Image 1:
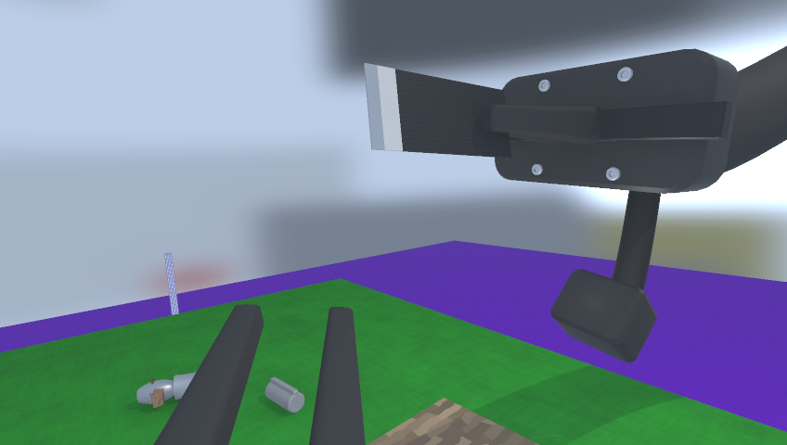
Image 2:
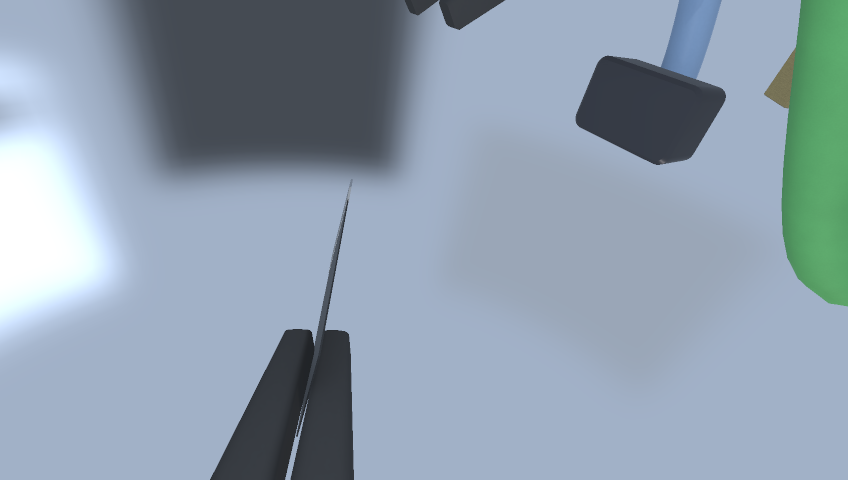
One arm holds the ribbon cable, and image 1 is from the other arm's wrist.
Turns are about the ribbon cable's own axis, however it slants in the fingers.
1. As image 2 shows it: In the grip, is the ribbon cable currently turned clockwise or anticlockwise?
clockwise
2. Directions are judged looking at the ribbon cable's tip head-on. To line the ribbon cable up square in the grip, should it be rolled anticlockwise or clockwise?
clockwise
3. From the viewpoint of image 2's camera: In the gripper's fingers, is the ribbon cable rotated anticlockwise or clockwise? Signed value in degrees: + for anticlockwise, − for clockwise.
-15
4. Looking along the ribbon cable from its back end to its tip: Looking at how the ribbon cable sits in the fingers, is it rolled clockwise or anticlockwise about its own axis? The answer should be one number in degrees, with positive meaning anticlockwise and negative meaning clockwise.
-15
